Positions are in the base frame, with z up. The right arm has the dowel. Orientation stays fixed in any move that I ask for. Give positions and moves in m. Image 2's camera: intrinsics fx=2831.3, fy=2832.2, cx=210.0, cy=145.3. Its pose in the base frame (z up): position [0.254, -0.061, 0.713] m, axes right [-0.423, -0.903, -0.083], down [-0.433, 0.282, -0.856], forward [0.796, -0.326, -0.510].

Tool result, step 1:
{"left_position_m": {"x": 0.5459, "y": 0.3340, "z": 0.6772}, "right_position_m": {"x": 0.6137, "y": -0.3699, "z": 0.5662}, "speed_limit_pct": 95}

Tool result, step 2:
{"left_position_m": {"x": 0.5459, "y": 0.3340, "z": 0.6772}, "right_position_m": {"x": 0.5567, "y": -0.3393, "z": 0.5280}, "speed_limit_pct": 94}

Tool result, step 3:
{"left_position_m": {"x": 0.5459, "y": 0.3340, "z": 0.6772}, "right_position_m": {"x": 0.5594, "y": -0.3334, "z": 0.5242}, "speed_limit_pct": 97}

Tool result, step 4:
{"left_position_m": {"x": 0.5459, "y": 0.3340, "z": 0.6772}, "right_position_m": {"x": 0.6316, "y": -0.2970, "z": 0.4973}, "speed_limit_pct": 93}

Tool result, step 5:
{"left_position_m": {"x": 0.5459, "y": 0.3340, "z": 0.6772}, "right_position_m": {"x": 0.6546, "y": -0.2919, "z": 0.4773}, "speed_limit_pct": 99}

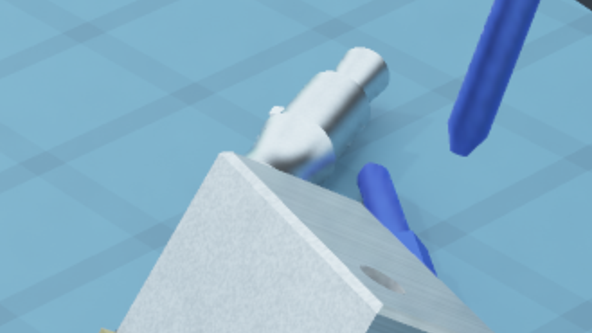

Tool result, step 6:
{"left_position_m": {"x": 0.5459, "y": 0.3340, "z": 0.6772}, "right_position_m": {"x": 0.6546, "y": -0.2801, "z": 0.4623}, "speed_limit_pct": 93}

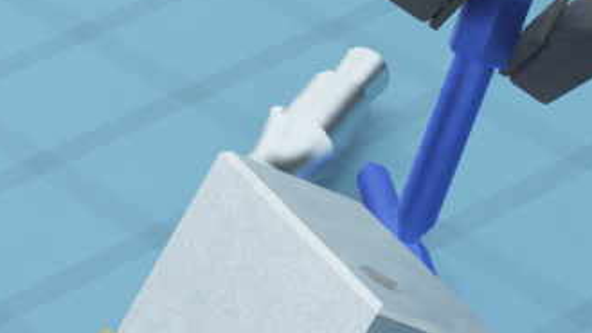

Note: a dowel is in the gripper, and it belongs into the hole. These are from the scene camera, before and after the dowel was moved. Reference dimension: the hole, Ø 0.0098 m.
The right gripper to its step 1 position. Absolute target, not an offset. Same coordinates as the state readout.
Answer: {"x": 0.6137, "y": -0.3699, "z": 0.5662}
